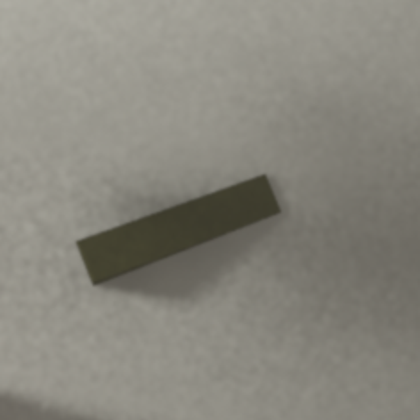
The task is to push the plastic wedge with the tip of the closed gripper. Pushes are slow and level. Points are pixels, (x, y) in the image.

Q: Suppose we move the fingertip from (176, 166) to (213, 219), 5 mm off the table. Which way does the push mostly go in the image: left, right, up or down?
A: down

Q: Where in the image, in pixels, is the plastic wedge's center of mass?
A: (155, 237)

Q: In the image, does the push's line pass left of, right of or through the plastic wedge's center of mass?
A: Right of it

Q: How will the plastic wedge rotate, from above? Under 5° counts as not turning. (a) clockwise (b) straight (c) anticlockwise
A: a
